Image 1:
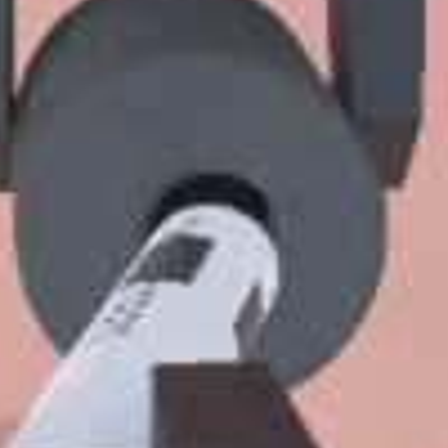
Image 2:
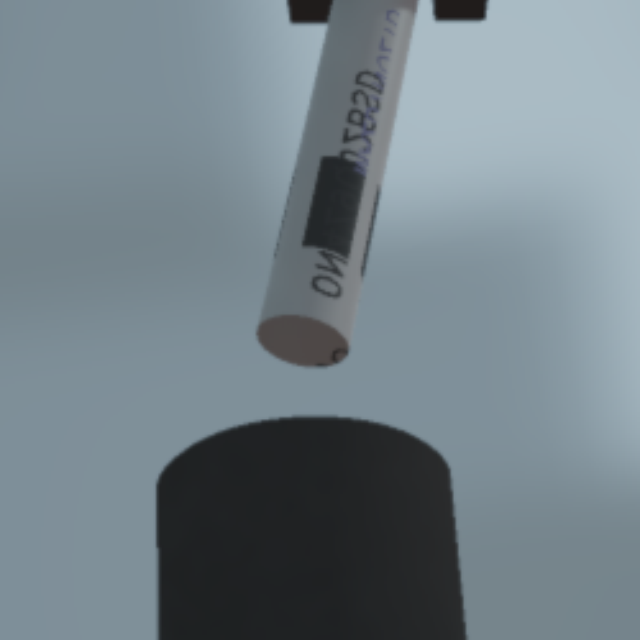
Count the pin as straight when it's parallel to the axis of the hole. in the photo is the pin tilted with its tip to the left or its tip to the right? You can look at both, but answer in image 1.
right
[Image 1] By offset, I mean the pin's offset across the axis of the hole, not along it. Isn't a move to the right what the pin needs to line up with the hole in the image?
Yes
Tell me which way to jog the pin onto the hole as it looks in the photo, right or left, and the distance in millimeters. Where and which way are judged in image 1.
Right, 2 millimeters
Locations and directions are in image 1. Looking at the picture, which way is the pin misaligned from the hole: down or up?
Up
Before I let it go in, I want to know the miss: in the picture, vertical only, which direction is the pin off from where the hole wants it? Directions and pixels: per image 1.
Up
